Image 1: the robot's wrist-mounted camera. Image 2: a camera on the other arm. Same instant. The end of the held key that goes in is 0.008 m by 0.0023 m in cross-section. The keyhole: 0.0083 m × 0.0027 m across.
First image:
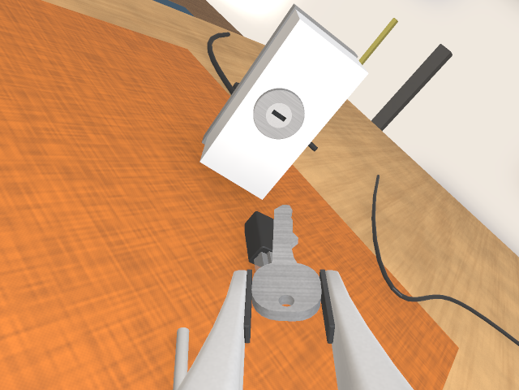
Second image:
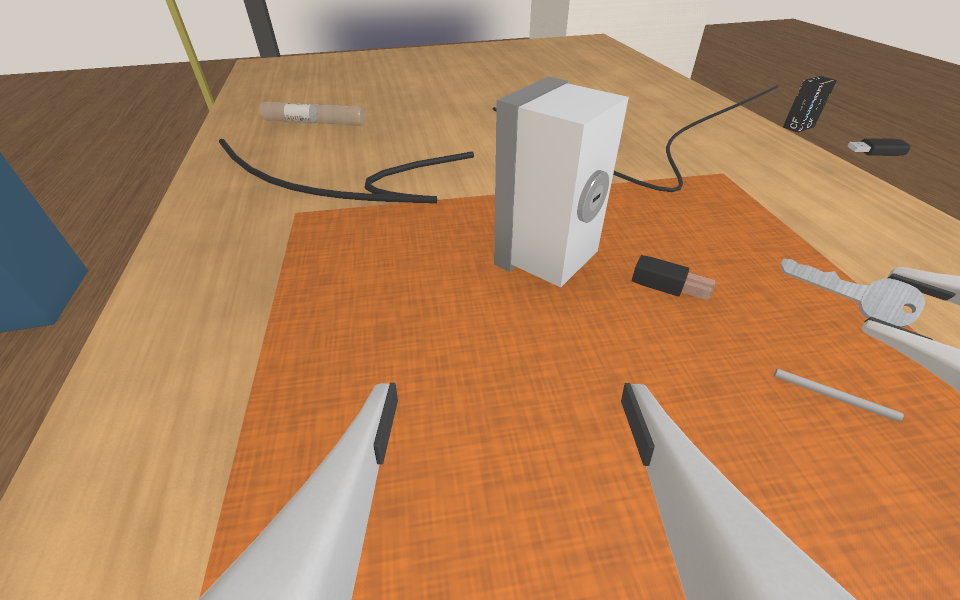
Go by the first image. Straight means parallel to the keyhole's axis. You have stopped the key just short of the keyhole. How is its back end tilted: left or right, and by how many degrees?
Left, 2°

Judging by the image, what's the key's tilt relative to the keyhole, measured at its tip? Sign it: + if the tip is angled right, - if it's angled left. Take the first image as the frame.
2°

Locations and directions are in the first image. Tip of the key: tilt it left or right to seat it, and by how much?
Left by 2°

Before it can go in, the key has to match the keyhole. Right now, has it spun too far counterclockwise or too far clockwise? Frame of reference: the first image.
counterclockwise

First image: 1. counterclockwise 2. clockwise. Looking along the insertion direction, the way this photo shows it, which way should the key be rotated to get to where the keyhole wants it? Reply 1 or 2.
2
